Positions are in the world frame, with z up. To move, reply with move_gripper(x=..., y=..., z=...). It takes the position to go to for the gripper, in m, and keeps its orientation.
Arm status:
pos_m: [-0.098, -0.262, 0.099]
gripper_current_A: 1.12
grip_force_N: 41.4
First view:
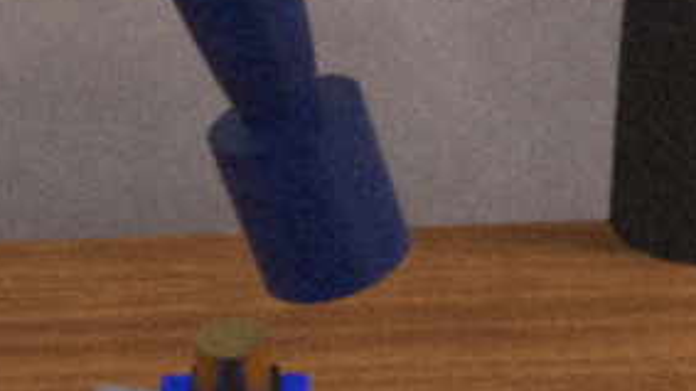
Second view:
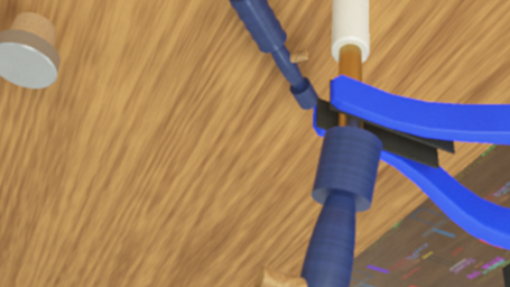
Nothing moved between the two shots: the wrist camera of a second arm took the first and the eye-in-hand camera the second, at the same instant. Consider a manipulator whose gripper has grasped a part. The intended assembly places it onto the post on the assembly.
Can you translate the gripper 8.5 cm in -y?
move_gripper(x=-0.098, y=-0.347, z=0.099)
